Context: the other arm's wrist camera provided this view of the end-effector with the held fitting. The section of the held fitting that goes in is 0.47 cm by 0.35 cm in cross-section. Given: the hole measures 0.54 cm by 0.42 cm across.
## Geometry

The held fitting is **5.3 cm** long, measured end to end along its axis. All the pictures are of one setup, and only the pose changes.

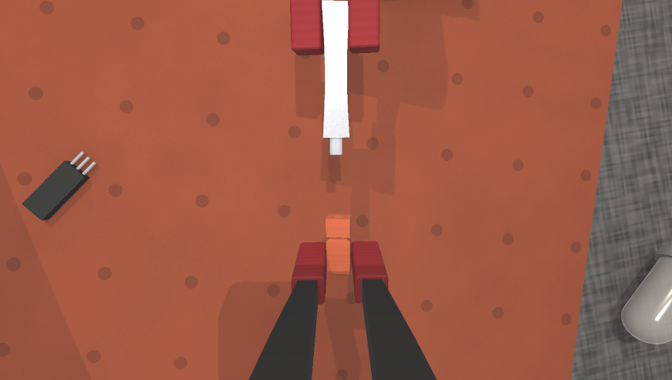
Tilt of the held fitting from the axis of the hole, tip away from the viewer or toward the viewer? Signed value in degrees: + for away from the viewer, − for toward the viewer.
0.2

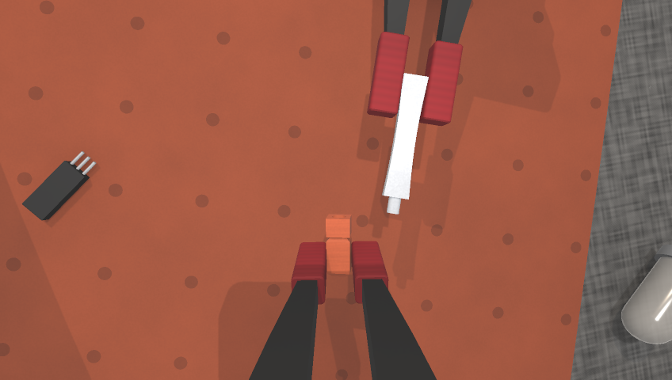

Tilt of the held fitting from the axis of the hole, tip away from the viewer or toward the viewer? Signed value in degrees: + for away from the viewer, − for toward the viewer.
-8.0

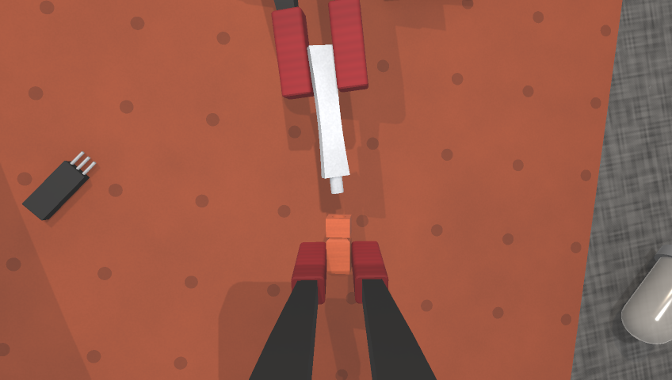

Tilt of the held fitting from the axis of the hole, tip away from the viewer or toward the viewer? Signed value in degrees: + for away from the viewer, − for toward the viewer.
-1.5

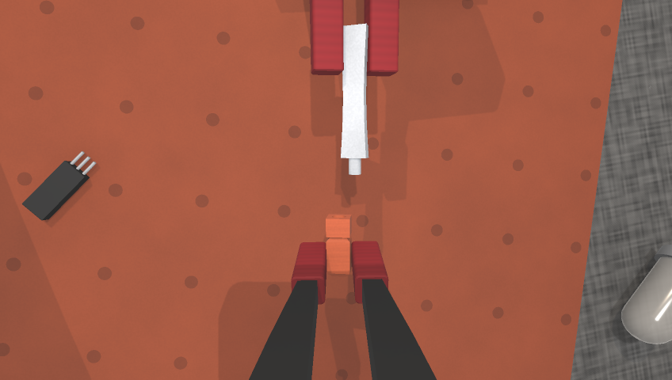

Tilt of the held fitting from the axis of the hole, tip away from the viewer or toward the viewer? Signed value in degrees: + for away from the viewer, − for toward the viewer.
0.0

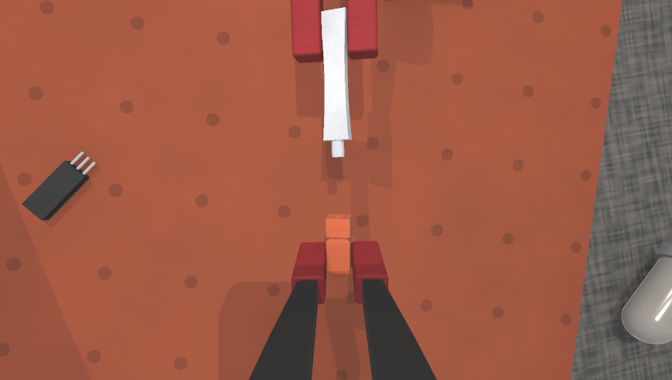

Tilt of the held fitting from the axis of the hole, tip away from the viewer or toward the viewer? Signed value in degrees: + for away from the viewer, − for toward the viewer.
-5.4
